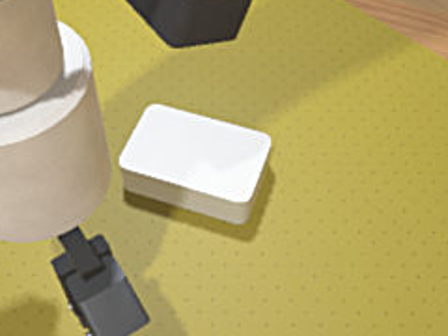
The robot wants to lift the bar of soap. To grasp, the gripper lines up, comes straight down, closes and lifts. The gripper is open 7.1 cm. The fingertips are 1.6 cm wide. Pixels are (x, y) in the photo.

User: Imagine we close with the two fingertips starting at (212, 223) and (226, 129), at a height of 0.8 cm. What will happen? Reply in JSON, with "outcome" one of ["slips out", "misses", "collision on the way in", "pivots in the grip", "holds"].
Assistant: {"outcome": "holds"}
